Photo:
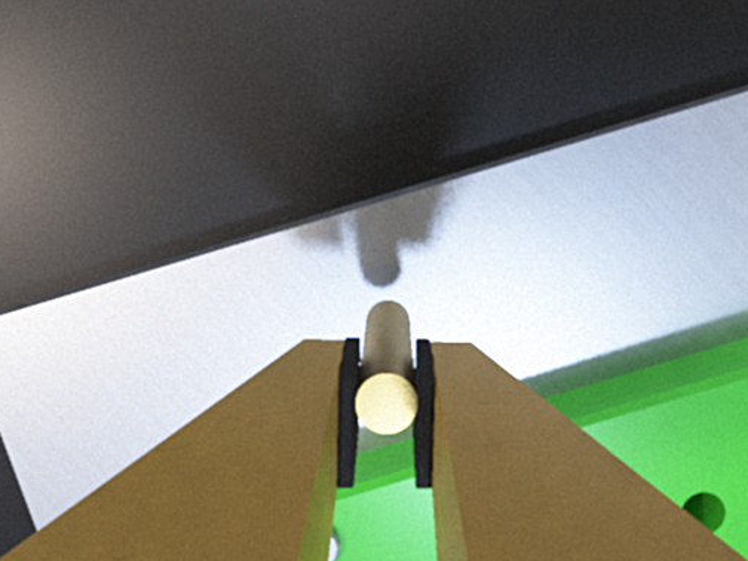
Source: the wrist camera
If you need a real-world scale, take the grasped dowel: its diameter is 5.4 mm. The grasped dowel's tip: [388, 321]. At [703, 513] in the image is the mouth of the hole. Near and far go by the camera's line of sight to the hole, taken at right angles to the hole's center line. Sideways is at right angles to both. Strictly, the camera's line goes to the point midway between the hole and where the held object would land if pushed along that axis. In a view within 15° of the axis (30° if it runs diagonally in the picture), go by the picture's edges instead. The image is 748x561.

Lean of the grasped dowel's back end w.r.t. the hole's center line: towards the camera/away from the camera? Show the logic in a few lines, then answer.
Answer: If it were straight, the grasped dowel would be seen about 14° from end-on
It's seen about 12° from end-on
Its back end leans 14 - 12 = 2° towards the camera, so its tip points away from the camera
Answer: Towards
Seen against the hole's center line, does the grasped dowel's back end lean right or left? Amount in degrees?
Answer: Right, 1°
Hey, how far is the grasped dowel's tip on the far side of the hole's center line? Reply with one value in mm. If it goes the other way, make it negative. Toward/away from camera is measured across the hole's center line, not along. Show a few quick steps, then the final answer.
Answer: Tip at [388, 321], hole at [703, 513]
Gap along the axis ≈ 0.2 mm
Pushed straight in, it lands at [388, 321]
Its miss has a component of 297.5 px towards the camera
Scale that way ≈ 7.93 px/mm
Offset = 297.5 / 7.93 = 37.5 mm
Answer: -37.5
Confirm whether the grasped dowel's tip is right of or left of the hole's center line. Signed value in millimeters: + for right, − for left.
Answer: -26.2
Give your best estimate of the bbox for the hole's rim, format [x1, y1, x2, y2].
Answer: [680, 492, 725, 535]
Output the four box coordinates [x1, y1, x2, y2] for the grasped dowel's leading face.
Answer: [365, 299, 410, 343]
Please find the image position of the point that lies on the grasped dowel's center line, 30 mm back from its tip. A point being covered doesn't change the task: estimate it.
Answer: [386, 390]
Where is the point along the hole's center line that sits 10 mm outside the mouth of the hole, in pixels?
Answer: [727, 550]
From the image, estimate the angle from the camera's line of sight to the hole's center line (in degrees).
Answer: 28°
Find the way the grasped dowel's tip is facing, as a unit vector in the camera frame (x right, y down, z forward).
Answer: [-0.04, -0.11, 0.99]
